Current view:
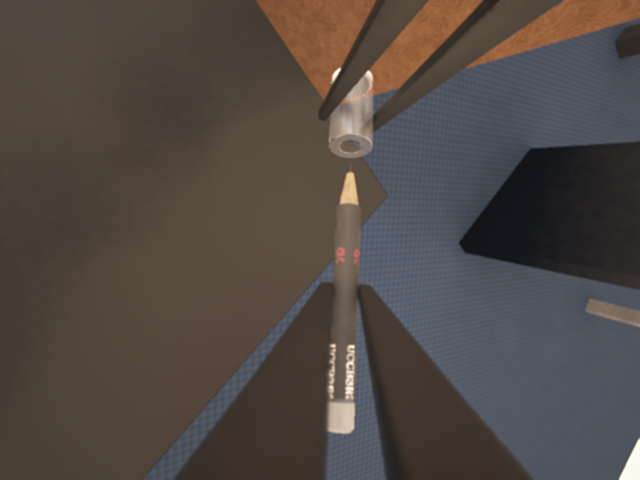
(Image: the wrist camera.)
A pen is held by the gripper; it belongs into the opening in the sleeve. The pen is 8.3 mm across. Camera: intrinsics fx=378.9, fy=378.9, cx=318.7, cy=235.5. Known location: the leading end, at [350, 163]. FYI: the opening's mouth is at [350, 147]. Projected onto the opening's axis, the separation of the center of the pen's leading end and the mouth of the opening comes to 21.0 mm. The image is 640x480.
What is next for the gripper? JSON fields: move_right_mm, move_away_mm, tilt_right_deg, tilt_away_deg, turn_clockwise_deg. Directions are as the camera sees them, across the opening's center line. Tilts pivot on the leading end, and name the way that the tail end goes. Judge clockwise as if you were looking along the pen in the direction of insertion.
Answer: {"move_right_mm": -0.2, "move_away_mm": 21.9, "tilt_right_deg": 1, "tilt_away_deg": 0, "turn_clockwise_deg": 0}
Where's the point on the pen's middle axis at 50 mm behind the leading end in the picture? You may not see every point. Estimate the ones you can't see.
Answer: [344, 300]
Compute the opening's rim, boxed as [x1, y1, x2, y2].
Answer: [339, 140, 362, 153]
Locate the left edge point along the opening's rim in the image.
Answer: [339, 147]
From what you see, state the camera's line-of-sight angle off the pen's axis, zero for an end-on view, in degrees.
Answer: 59.6°
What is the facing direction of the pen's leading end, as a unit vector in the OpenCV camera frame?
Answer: [0.06, -0.94, 0.33]
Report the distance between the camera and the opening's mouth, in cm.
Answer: 17.1 cm
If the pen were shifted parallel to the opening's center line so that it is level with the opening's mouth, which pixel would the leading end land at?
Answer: [351, 115]
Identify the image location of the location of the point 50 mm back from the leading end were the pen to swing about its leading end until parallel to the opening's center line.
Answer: [347, 300]
